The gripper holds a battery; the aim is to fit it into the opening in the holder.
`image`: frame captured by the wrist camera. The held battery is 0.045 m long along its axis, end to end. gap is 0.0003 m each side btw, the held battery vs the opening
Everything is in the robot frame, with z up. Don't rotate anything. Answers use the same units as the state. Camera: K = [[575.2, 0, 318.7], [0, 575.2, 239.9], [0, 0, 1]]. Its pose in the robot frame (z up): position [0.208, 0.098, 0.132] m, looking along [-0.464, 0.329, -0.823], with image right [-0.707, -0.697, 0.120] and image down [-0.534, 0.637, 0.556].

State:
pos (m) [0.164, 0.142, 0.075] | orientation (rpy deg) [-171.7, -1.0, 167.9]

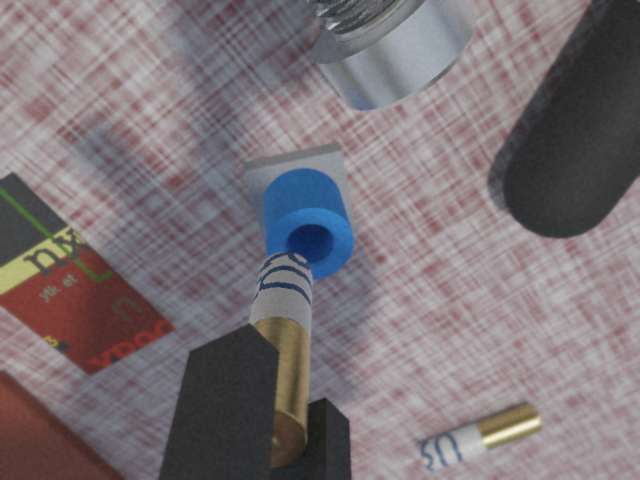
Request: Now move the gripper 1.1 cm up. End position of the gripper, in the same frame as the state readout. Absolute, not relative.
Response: [0.164, 0.142, 0.086]
